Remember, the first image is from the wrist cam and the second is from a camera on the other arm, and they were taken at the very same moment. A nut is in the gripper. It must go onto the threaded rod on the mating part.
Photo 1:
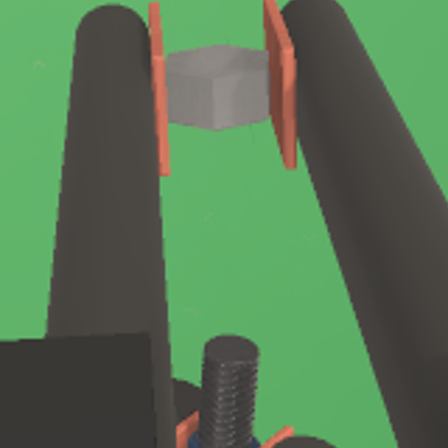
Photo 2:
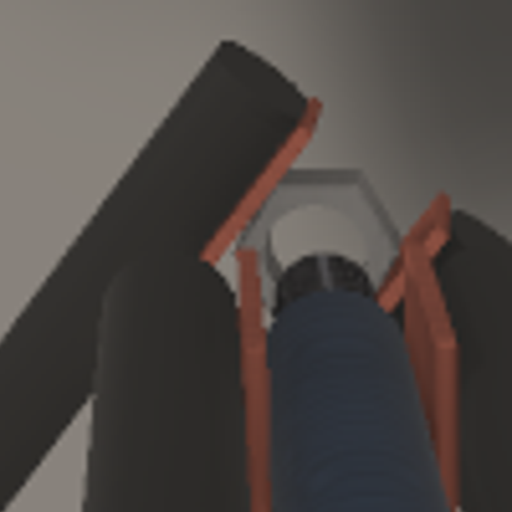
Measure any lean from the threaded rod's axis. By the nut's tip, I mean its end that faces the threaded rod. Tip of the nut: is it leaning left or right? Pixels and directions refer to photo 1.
Right.

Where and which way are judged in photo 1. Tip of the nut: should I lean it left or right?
Left.

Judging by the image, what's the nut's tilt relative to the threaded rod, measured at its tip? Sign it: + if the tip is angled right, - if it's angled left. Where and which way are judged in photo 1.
6.0°

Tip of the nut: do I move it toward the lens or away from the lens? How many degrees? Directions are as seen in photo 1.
Away from the lens, 2.9°

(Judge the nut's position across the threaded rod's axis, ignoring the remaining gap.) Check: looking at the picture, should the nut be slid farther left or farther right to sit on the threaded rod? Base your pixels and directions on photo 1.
Farther right

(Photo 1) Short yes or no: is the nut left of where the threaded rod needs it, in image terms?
Yes

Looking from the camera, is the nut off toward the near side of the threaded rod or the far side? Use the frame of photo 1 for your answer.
Near side

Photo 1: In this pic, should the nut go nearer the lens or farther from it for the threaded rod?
Farther

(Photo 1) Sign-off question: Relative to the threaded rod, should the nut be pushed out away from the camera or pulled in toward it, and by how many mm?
Out away from the camera, 3.5 mm
